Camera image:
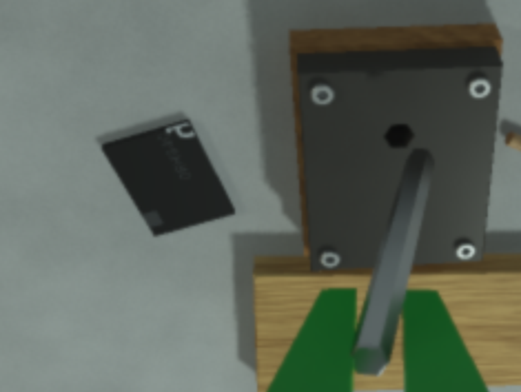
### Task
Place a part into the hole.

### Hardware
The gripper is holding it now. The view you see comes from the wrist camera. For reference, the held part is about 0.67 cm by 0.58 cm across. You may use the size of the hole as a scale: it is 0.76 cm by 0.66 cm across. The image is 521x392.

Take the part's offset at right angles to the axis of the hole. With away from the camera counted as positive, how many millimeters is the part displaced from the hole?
-2 mm
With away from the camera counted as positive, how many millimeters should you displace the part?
2 mm
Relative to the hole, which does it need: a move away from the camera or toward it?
away
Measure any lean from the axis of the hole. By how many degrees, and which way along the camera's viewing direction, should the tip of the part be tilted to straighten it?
14° toward the camera
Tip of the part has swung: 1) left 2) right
2
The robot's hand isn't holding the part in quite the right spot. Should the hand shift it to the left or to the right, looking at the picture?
It should shift it to the left.
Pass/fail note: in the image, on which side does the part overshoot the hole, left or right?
Right
